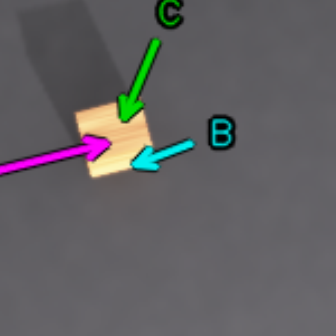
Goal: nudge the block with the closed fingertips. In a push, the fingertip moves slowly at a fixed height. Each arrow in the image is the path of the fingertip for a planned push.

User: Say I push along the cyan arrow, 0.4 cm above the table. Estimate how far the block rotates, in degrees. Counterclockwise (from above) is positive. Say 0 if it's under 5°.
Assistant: -39
